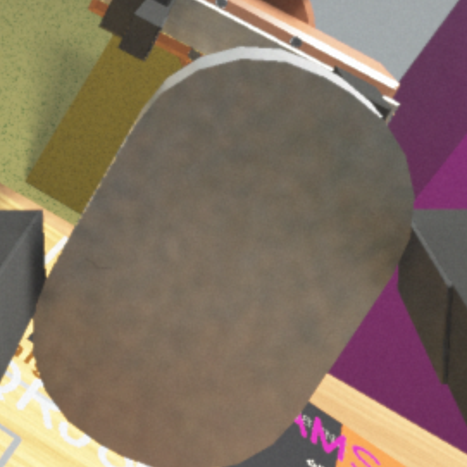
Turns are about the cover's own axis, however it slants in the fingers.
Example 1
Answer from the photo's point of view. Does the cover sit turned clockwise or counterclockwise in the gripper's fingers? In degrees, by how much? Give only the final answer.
30.7 degrees clockwise
